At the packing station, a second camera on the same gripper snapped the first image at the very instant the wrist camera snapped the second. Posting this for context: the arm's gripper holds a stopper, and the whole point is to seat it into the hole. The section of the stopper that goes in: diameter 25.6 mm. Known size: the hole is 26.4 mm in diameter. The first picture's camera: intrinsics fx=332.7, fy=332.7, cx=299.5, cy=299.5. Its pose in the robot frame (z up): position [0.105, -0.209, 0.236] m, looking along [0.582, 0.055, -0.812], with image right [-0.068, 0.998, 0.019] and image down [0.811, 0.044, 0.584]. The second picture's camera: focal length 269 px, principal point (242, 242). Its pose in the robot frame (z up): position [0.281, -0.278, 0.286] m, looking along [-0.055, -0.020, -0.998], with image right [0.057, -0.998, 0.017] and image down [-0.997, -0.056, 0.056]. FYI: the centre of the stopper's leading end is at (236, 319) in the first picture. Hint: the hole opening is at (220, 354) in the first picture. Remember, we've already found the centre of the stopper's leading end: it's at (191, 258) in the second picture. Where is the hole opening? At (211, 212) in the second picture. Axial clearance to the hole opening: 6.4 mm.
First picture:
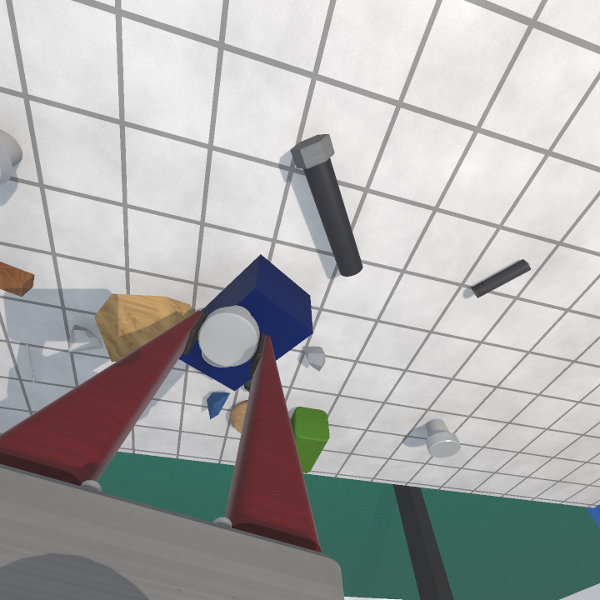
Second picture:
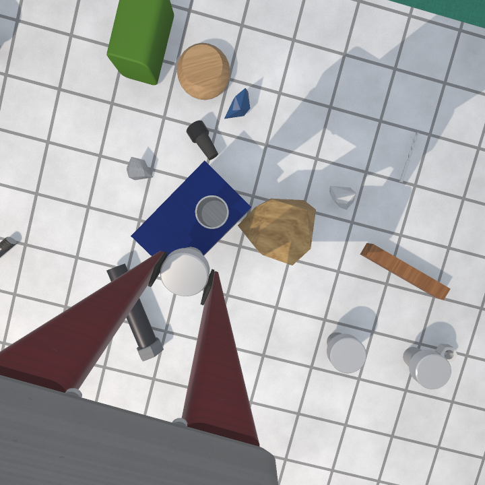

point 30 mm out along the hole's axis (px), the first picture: (213, 385)
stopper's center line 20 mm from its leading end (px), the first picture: (231, 332)
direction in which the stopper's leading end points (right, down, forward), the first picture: [-0.02, -0.33, 0.94]
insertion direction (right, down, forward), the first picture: [-0.02, -0.58, 0.81]
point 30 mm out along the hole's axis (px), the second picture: (208, 209)
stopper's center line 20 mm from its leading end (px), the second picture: (187, 268)
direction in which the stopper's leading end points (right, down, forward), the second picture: [-0.02, -0.33, 0.94]
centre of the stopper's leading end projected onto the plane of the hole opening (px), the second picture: (192, 257)
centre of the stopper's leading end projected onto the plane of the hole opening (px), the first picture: (237, 314)

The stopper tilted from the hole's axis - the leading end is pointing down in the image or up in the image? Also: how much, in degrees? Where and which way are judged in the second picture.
16.2 degrees up

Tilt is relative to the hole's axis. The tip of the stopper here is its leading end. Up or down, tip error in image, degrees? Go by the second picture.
Up 16.2°

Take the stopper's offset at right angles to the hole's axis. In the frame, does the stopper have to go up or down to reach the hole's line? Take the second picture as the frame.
It has to go up in the frame.

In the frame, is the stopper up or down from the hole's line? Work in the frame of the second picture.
It's down from the line in the frame.

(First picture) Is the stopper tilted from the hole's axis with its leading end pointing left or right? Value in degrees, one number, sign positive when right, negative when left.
4.5

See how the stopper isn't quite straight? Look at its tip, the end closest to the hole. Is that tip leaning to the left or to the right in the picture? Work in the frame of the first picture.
Right
